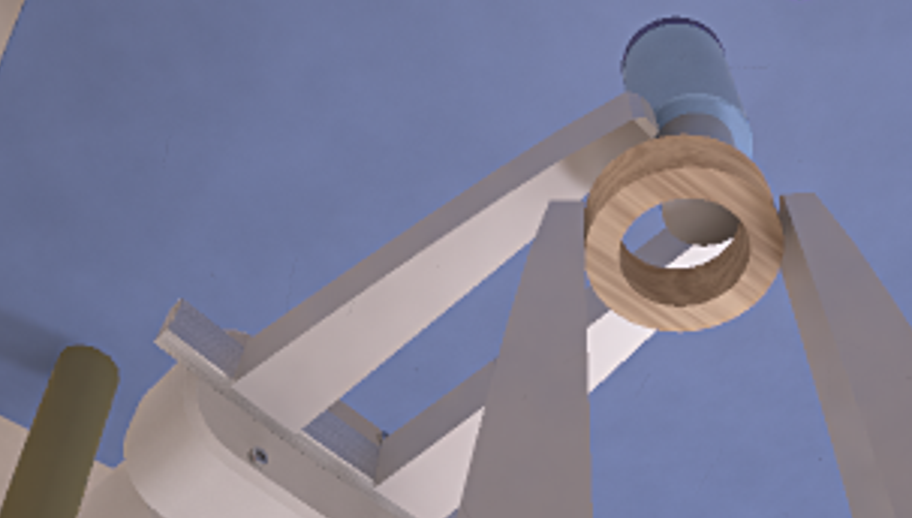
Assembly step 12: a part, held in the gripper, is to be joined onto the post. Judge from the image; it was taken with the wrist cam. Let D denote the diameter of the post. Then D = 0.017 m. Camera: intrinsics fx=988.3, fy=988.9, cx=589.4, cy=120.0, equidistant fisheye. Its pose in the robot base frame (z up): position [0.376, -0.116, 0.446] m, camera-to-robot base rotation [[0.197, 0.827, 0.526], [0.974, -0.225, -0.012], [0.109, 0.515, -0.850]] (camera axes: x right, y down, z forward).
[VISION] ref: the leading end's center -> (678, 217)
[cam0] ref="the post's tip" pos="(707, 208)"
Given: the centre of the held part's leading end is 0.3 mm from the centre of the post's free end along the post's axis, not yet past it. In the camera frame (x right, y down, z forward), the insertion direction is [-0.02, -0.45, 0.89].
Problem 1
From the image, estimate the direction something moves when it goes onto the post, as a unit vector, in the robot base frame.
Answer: [0.09, 0.07, -0.99]

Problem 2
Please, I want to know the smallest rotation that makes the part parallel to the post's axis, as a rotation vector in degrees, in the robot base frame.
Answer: [0, 0, 0]

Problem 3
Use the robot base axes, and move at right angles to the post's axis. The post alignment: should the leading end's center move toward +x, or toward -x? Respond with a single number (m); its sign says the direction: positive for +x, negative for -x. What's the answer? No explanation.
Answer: -0.0007

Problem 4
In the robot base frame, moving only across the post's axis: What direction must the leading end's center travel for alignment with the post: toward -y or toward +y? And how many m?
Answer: +y, 0.0055 m

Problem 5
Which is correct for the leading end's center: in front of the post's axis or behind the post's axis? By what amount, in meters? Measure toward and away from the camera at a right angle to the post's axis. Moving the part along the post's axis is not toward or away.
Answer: Behind, 0.0005 m
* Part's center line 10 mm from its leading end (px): (684, 248)
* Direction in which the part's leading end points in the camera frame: [-0.02, -0.46, 0.89]
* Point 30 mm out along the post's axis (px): (729, 308)
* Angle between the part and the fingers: 0 degrees
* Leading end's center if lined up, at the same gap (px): (707, 209)
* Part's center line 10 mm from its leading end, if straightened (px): (684, 248)
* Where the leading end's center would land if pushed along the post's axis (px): (678, 217)
